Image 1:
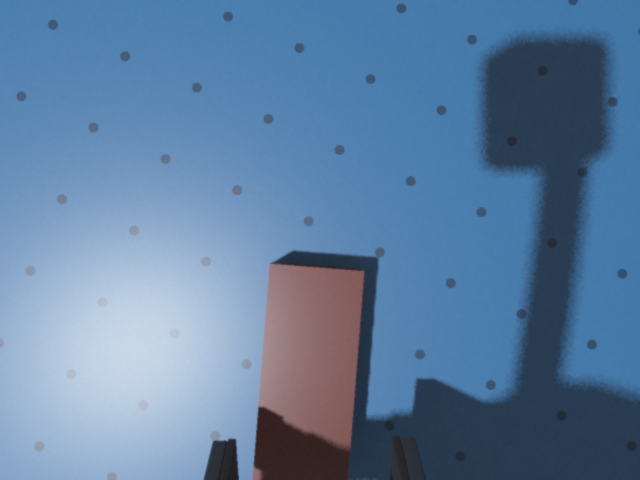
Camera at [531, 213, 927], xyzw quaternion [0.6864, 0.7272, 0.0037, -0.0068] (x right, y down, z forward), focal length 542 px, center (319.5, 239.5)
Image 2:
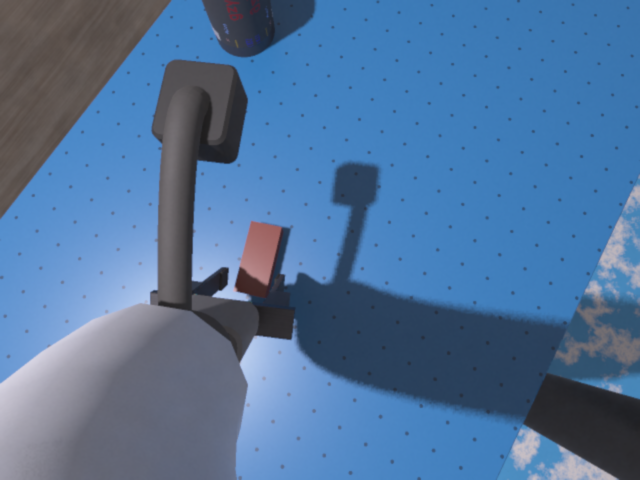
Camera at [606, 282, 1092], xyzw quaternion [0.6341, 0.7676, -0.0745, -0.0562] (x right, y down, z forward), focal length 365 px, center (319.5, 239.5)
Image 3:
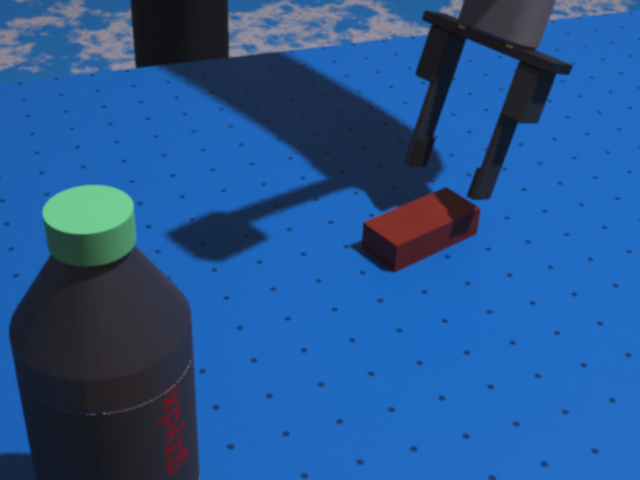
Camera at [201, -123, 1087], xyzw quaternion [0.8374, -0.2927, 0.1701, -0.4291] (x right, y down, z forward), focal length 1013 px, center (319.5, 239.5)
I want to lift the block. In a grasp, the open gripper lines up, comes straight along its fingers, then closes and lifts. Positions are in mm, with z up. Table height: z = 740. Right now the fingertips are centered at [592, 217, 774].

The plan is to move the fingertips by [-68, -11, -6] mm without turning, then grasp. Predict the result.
The fingers miss it, and close on air.

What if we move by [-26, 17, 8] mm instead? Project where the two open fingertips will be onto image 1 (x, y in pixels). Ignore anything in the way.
[302, 379] and [463, 377]

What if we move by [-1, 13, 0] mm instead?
[283, 459] and [435, 456]
